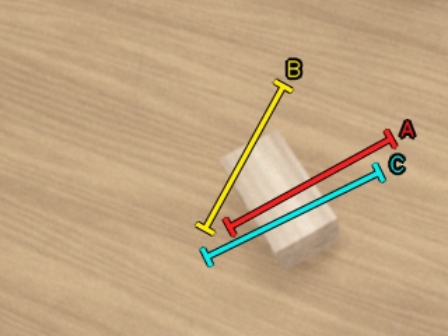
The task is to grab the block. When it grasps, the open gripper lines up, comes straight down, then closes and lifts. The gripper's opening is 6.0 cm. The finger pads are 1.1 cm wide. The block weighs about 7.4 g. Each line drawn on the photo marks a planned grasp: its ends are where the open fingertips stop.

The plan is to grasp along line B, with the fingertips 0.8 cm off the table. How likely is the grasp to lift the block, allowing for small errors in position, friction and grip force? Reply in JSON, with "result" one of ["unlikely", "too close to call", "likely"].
{"result": "unlikely"}
